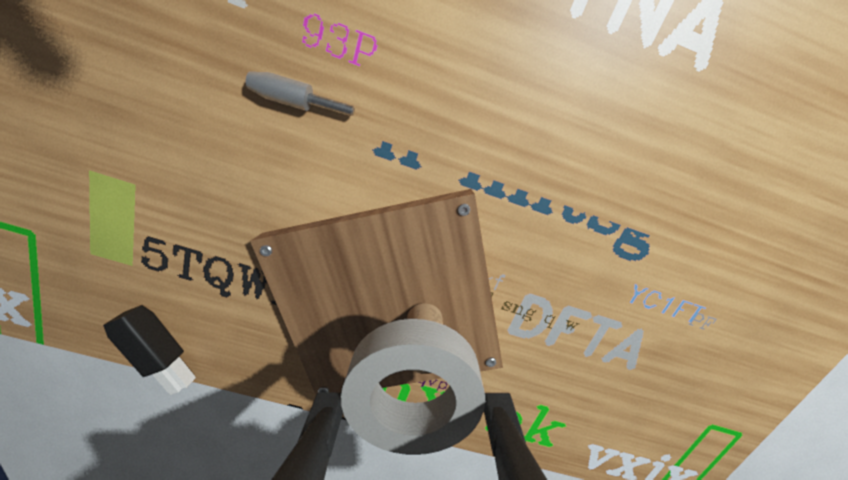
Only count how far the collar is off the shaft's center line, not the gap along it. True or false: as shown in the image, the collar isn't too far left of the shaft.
False
